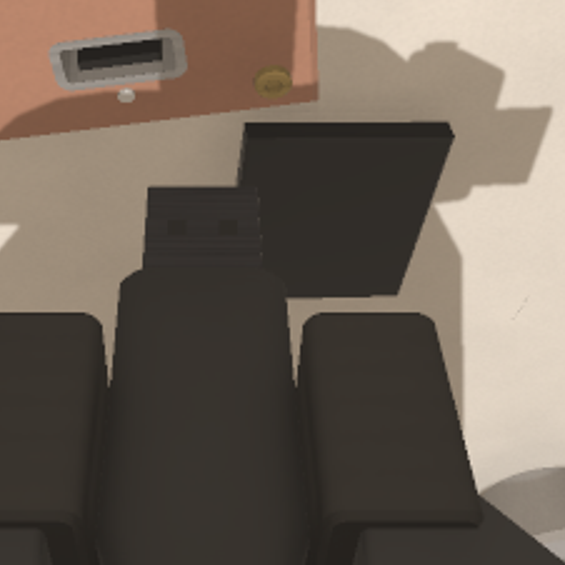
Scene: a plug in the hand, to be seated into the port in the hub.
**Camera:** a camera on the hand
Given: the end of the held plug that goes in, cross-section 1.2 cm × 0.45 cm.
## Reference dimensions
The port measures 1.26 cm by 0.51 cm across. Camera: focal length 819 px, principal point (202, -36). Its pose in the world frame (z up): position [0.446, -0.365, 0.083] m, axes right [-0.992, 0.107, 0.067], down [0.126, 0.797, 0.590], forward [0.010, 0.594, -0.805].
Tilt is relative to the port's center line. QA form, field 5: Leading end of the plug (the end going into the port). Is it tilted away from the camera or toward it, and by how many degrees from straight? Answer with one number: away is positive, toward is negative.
2°
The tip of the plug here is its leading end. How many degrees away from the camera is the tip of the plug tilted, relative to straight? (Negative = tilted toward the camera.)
2°
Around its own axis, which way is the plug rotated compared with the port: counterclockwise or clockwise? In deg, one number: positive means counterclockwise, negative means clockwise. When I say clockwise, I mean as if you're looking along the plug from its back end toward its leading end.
-6
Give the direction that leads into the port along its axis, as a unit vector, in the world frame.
[0.00, 0.00, -1.00]
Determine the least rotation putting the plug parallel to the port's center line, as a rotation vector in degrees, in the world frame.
[-3, -4, 0]
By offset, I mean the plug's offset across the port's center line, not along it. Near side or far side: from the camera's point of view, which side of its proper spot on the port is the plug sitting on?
Far side
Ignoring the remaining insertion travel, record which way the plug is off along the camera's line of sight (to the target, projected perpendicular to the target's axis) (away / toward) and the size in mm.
Away, 12 mm
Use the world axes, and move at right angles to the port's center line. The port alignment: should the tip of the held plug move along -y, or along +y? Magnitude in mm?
-y, 13 mm
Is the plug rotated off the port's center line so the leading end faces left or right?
Right
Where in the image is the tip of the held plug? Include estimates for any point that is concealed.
(202, 198)
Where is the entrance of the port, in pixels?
(118, 60)
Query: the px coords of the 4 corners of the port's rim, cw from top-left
(58, 50), (171, 36), (177, 69), (67, 83)
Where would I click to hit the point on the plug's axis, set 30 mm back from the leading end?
(202, 494)
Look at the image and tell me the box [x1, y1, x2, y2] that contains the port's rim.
[58, 36, 177, 83]
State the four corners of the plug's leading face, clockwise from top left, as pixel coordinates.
(147, 184), (257, 184), (255, 211), (149, 211)
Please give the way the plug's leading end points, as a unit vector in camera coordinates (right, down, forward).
[0.00, -0.56, 0.83]
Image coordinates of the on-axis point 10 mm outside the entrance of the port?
(117, 127)
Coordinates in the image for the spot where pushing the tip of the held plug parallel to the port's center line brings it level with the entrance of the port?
(196, 129)
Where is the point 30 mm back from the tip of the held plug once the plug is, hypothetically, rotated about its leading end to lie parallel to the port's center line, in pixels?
(227, 499)
